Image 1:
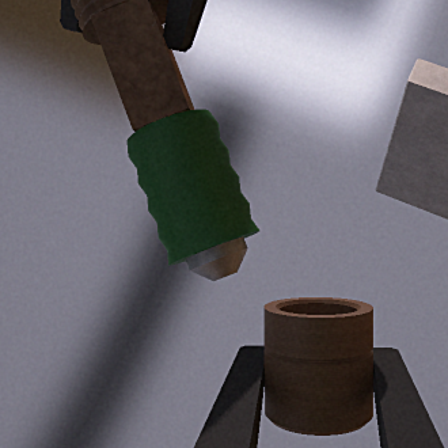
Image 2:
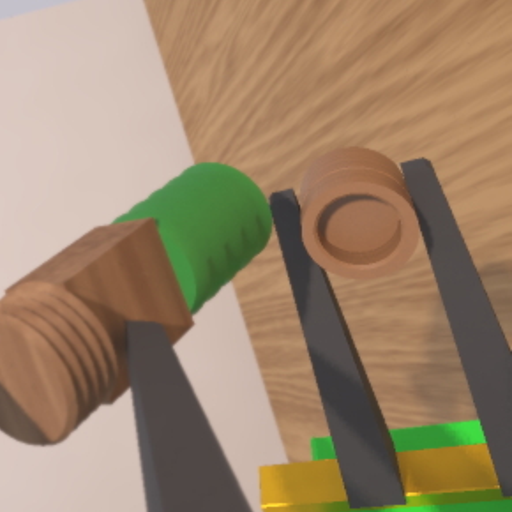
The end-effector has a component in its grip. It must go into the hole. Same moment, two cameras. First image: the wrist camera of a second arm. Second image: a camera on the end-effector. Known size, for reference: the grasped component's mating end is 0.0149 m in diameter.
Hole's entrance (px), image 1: (318, 306)
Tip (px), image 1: (225, 276)
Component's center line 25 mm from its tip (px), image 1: (189, 180)
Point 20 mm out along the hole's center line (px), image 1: (317, 213)
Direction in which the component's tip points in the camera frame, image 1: [0.36, 0.93, -0.09]
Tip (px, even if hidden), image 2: (234, 200)
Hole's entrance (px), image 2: (359, 231)
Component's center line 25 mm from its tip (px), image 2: (179, 245)
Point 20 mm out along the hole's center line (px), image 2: (366, 274)
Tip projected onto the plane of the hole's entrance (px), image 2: (235, 193)
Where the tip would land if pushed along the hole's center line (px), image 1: (225, 293)

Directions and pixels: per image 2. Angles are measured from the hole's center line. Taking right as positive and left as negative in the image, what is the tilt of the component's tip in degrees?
22.0°

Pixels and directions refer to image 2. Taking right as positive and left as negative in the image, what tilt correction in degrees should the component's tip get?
-22.0°

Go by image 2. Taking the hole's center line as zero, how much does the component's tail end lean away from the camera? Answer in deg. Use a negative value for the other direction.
0.7

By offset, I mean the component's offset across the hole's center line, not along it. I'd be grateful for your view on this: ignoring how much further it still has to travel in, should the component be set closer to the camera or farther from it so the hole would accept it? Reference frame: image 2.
farther

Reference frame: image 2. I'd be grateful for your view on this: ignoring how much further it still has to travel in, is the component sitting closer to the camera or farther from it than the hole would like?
closer

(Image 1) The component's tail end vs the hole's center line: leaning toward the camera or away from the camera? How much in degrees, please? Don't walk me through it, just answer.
7.1° away

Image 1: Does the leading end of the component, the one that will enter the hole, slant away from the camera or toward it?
toward
